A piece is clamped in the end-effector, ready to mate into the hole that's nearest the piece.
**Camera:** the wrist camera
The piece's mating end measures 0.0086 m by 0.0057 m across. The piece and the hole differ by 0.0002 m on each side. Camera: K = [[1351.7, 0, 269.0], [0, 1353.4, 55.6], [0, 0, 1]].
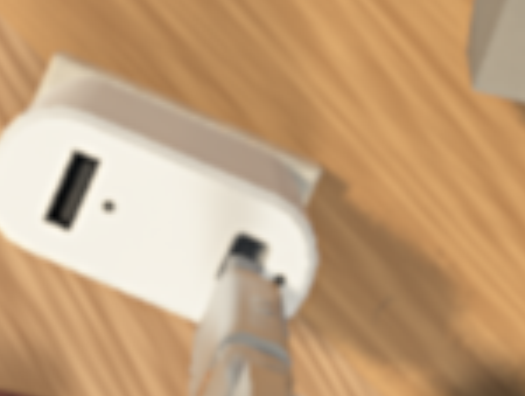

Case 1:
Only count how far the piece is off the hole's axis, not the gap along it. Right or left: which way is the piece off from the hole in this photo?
It's off to the left.

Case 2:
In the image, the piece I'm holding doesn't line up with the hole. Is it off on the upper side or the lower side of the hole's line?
lower

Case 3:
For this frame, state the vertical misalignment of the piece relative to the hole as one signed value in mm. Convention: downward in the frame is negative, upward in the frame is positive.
-2.9 mm
